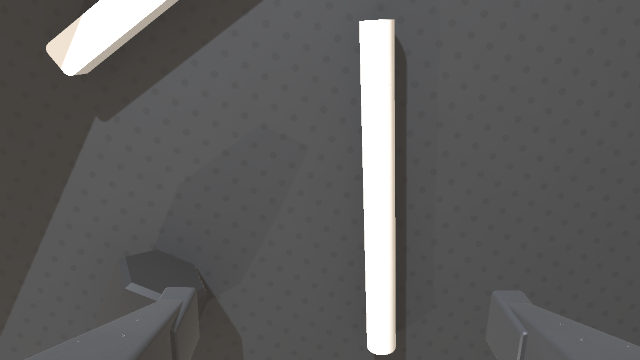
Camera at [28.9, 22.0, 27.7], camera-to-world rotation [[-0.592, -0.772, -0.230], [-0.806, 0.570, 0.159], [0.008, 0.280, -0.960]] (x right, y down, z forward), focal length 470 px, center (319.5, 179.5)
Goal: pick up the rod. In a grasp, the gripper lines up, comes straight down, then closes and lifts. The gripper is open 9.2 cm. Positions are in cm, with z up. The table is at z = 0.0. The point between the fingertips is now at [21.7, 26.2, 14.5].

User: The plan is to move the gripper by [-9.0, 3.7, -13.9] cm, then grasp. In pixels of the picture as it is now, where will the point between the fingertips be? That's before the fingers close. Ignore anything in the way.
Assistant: [365, 322]

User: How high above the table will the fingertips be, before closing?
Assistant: 0.6 cm

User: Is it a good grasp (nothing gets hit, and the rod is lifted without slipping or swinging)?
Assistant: Yes
